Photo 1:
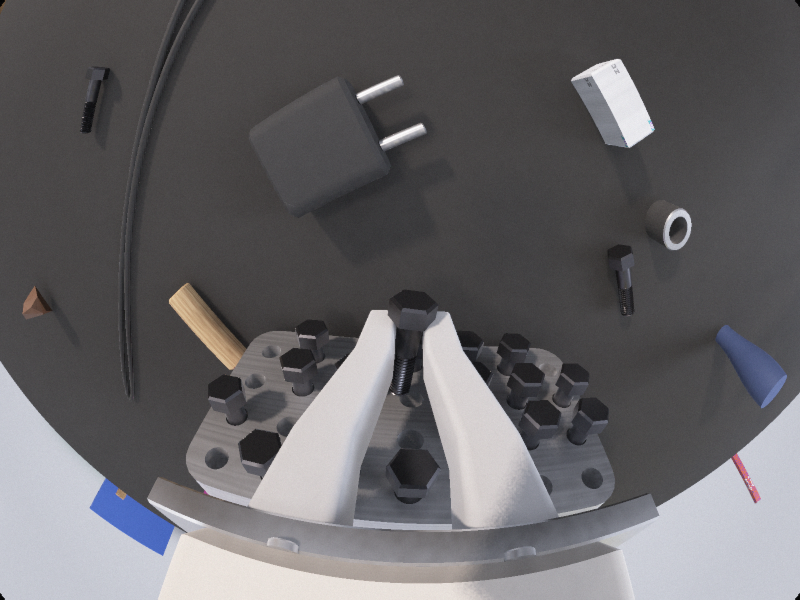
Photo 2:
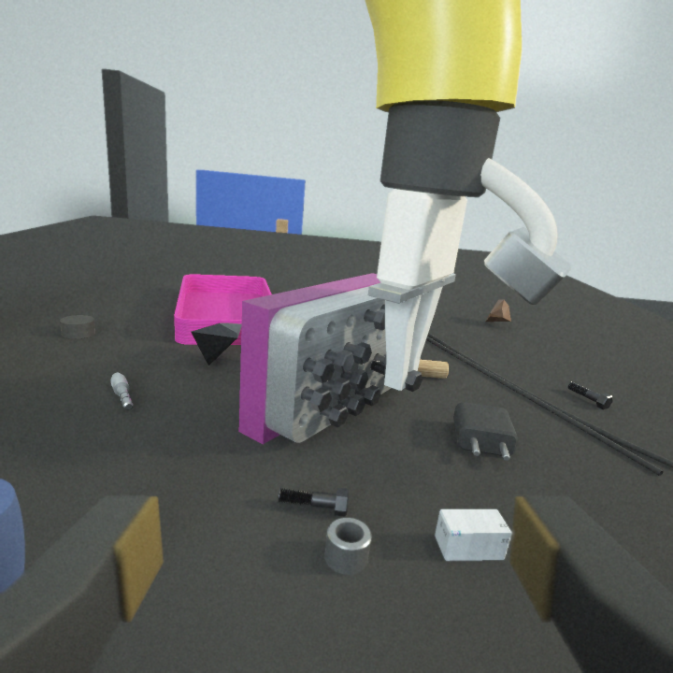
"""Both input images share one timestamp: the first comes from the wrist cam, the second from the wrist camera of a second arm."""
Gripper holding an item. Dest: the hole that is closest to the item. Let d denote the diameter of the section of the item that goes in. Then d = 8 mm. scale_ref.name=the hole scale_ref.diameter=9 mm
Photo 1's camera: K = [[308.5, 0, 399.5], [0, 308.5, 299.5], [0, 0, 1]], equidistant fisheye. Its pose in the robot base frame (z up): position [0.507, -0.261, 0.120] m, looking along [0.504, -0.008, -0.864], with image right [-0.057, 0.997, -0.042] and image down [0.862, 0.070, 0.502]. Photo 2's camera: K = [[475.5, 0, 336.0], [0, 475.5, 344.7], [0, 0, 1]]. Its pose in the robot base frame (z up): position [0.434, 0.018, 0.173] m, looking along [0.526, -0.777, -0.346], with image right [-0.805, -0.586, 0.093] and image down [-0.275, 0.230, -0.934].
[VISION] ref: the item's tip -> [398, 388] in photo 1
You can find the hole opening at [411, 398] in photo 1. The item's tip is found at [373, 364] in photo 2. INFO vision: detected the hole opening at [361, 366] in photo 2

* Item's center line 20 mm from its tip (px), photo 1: [406, 346]
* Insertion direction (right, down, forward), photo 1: [-0.06, 0.86, 0.50]
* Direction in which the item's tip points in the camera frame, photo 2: [-0.76, -0.30, 0.57]
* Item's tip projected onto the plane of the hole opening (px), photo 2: [365, 362]
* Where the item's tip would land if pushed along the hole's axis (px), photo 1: [397, 401]
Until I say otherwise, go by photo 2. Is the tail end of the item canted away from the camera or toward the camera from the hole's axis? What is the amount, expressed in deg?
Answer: 3 deg toward
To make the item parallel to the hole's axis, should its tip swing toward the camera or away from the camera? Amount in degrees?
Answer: 3 deg toward
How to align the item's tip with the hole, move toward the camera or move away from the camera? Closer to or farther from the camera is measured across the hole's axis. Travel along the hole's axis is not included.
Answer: Toward
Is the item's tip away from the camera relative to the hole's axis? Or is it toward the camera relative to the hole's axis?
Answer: Away
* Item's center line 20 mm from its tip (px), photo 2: [396, 374]
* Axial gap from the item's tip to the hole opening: 6.9 mm
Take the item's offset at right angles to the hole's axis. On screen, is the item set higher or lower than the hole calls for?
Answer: higher
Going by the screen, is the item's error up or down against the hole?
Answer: The error is up on the screen.
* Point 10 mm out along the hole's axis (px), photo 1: [413, 380]
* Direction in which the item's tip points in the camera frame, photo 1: [-0.12, 0.86, 0.49]
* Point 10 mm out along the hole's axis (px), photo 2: [372, 370]
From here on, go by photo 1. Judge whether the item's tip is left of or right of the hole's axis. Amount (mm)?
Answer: 5.0 mm left
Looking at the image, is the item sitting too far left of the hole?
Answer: Yes
